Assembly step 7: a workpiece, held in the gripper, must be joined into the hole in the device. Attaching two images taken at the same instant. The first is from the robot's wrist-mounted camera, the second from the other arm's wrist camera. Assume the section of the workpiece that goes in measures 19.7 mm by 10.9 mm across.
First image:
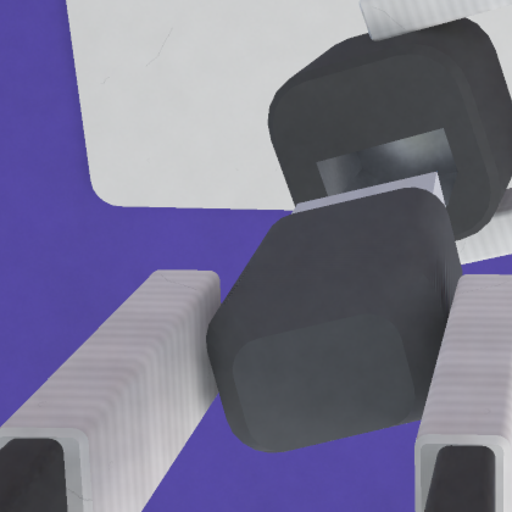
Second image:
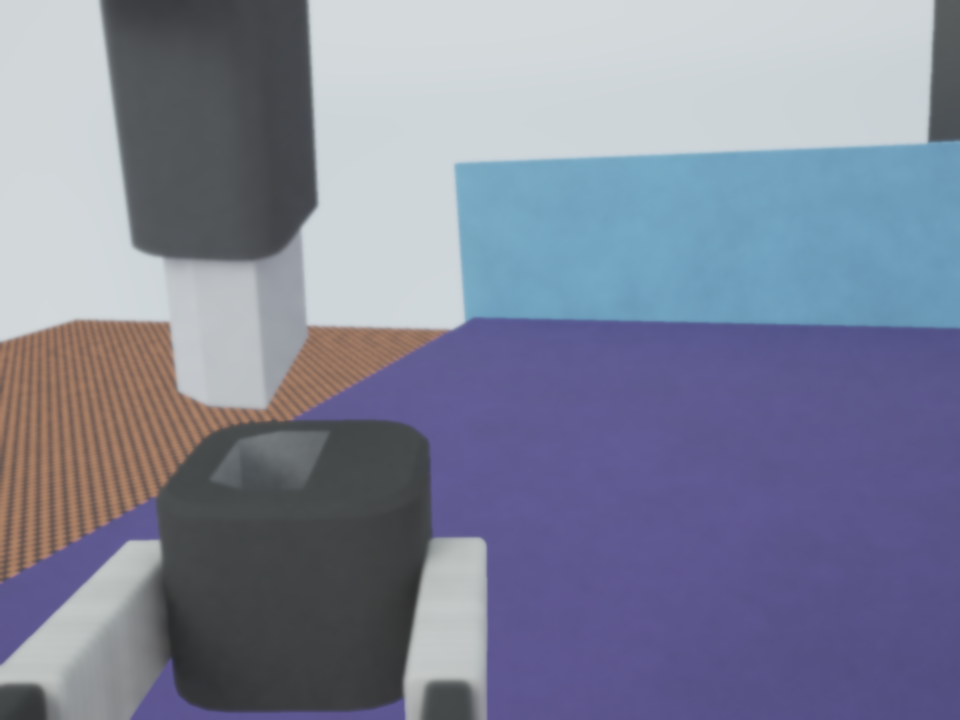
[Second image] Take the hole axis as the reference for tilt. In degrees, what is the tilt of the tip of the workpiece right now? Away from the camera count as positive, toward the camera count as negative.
+11°
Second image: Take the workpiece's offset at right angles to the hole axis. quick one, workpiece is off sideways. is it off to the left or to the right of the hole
to the left
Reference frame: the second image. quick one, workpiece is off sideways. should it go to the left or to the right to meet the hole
to the right
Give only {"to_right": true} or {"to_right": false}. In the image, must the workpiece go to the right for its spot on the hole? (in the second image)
{"to_right": true}
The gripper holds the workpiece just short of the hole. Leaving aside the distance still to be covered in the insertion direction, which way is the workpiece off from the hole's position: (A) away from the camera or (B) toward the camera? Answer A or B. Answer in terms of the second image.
A
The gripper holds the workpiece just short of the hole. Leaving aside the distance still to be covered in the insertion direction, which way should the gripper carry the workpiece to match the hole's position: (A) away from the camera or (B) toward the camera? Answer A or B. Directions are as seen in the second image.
B
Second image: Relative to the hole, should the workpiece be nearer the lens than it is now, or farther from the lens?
Nearer
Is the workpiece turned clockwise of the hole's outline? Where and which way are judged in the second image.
Yes.
